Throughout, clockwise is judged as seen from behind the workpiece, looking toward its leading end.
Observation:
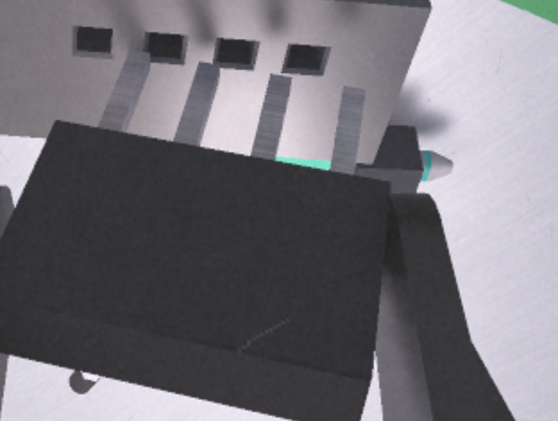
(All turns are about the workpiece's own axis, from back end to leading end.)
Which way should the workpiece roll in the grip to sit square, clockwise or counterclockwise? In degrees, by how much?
Counterclockwise, 1.2°
